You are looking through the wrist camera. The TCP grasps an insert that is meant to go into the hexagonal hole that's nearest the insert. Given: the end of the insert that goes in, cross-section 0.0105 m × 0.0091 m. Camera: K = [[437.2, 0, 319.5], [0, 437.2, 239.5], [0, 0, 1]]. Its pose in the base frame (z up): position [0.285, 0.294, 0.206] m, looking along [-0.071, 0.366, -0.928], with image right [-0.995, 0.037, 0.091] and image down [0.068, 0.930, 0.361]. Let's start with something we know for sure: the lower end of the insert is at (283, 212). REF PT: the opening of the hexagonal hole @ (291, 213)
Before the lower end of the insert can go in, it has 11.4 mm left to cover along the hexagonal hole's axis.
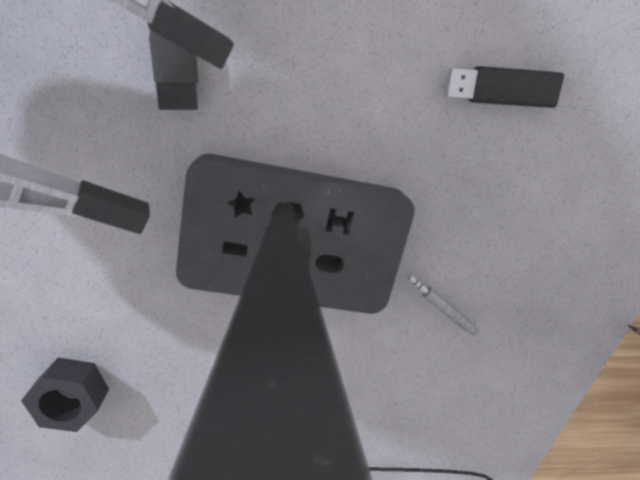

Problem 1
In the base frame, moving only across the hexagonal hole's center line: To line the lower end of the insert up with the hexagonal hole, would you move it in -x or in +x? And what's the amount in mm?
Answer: -x, 3.4 mm
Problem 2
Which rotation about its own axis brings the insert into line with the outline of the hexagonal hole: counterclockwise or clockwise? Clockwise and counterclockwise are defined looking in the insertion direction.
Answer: clockwise
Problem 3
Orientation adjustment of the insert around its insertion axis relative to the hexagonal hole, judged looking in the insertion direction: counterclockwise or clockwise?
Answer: clockwise
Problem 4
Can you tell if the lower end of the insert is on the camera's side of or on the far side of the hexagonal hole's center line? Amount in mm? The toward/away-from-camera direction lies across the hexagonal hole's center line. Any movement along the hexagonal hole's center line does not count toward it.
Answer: camera's side, 4.3 mm
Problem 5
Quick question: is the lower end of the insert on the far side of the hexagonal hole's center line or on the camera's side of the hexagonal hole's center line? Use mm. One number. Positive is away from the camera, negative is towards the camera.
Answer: -4.3
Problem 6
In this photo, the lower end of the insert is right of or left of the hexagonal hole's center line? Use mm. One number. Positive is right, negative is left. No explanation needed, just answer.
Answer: -3.3
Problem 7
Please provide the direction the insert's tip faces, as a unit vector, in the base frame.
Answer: [0.00, 0.00, -1.00]
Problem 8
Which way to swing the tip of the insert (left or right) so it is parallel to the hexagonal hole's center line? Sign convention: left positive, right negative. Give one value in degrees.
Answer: 0.0
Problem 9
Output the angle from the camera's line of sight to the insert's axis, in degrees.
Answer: 17.6°
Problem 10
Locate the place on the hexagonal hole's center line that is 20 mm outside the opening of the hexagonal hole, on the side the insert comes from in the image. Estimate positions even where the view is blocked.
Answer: (293, 228)
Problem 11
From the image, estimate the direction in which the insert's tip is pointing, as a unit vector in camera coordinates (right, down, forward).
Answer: [-0.09, -0.36, 0.93]
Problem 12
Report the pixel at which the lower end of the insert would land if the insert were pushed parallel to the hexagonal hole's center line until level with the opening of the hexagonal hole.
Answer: (283, 205)
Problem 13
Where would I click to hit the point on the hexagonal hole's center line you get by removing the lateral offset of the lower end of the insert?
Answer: (292, 221)
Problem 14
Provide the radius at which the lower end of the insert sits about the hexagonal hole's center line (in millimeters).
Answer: 5.4 mm
